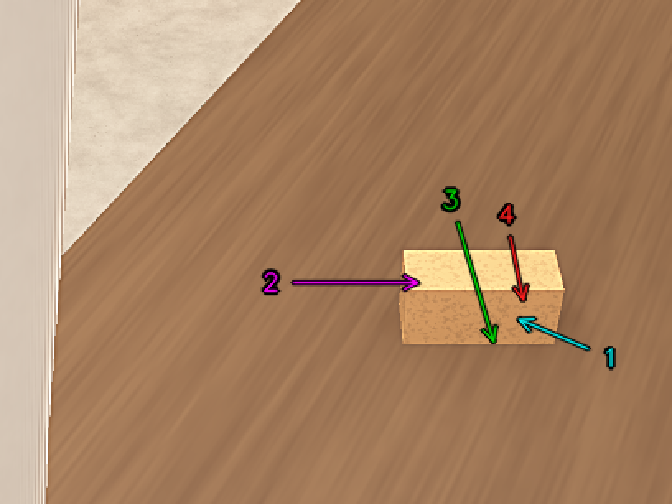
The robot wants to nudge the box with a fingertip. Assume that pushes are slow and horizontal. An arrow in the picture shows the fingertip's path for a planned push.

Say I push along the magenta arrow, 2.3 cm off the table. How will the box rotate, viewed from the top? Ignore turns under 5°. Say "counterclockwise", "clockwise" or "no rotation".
no rotation
